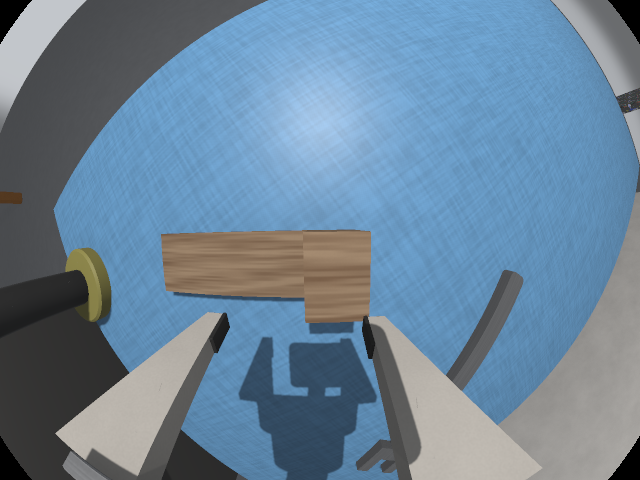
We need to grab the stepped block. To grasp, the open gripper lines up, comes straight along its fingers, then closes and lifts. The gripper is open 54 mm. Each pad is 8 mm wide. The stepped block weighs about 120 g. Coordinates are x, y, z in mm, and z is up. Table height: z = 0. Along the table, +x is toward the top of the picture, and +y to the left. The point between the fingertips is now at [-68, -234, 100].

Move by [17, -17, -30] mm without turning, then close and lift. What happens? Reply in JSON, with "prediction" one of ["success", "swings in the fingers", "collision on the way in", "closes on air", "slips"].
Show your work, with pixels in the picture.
Open fingertips: [280, 268] and [386, 267]
Their height above the table: 69 mm
Way in: clear.
Between the pads: nothing. They close 7 mm short of it.
Answer: {"prediction": "closes on air"}

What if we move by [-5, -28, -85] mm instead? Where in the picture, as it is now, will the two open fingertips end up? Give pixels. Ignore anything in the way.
[307, 283] and [378, 282]

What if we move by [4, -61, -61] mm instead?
[356, 278] and [432, 275]

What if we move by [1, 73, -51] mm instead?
[163, 281] and [230, 286]

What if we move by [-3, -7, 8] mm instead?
[238, 335] and [384, 336]

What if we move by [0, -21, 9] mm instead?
[274, 333] and [420, 328]

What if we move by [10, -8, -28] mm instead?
[262, 282] and [369, 282]

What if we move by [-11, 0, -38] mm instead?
[254, 312] and [349, 314]

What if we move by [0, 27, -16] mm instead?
[191, 303] and [296, 309]
